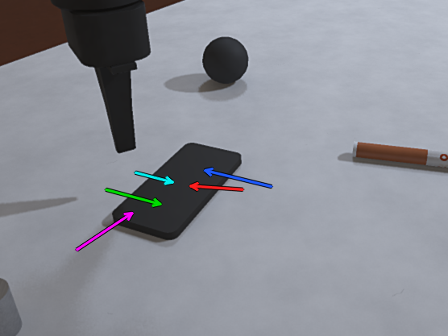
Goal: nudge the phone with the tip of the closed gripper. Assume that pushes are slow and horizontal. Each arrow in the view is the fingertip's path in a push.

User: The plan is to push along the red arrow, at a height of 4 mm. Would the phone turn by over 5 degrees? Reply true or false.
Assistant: false

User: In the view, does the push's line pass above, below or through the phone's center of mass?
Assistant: Through it

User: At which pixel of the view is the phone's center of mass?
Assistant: (181, 185)

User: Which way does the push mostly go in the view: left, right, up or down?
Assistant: left

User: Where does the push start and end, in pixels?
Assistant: From (242, 189) to (191, 186)
